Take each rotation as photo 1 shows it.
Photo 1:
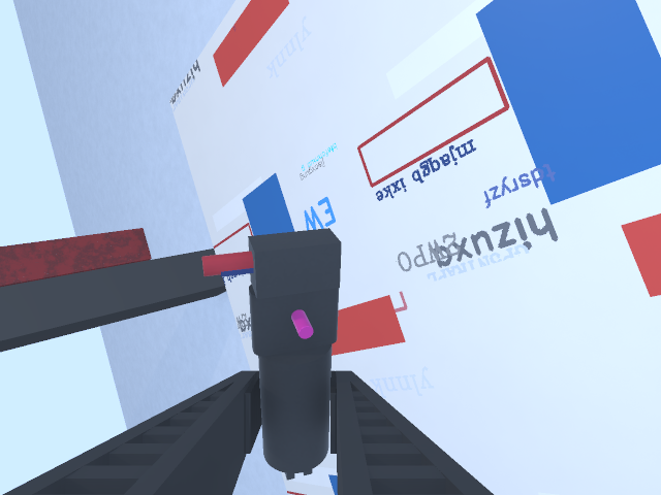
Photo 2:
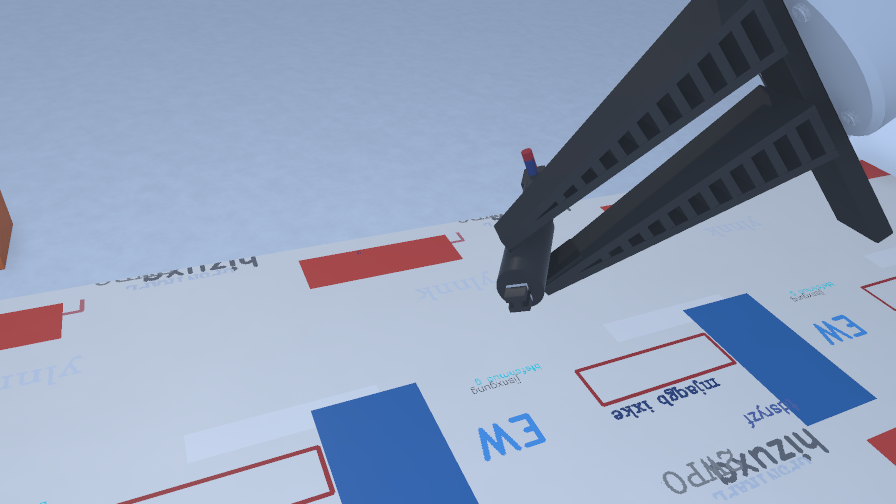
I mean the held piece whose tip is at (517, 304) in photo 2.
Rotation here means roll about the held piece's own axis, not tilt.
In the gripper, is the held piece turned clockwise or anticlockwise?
Anticlockwise
